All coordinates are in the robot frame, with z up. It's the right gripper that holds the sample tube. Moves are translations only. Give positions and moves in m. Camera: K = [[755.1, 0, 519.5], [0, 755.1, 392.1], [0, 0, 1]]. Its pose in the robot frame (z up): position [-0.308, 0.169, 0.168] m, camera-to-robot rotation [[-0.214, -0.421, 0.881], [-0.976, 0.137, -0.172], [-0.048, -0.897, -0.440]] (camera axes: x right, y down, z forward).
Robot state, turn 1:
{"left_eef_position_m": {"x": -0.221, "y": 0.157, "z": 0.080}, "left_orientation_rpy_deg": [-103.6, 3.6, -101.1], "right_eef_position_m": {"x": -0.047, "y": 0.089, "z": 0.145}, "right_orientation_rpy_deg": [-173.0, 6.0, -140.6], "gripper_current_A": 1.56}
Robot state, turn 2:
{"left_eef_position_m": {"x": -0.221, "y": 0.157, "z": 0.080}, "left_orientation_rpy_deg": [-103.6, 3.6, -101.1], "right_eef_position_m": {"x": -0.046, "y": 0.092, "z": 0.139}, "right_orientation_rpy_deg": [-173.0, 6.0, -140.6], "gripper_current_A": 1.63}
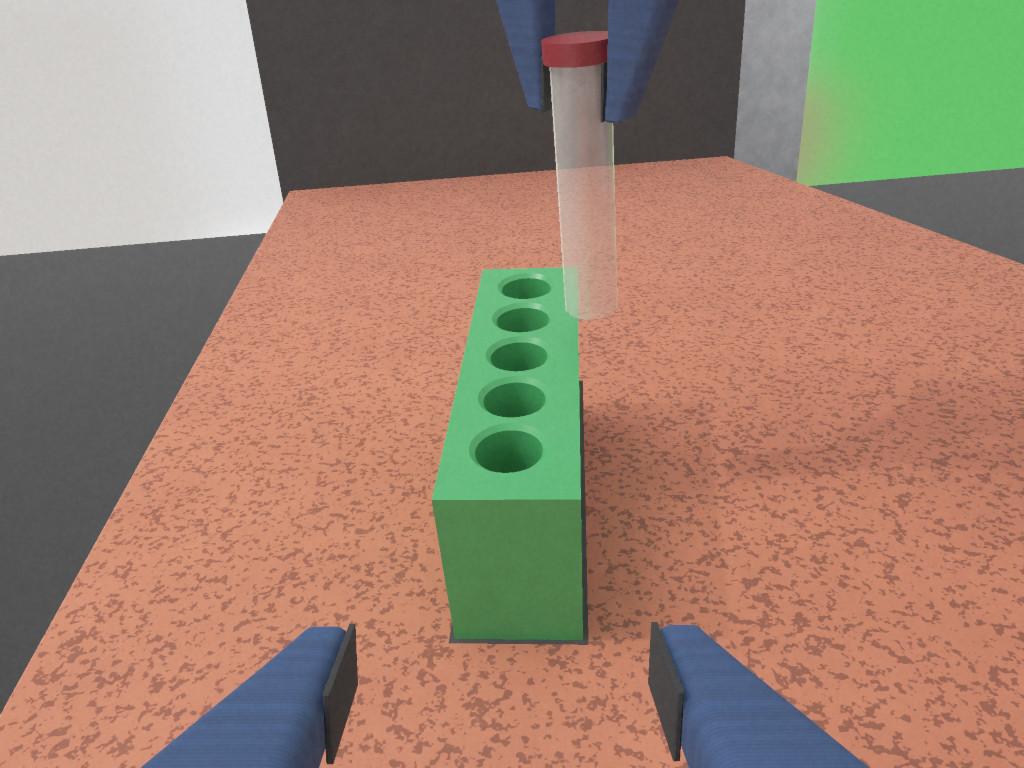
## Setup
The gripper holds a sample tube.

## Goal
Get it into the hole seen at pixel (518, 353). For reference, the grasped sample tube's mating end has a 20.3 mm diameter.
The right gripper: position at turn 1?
{"x": -0.047, "y": 0.089, "z": 0.145}
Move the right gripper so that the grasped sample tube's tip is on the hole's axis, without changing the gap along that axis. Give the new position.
{"x": -0.052, "y": 0.123, "z": 0.137}
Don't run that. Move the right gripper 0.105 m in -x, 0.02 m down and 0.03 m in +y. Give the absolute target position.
{"x": -0.151, "y": 0.122, "z": 0.119}
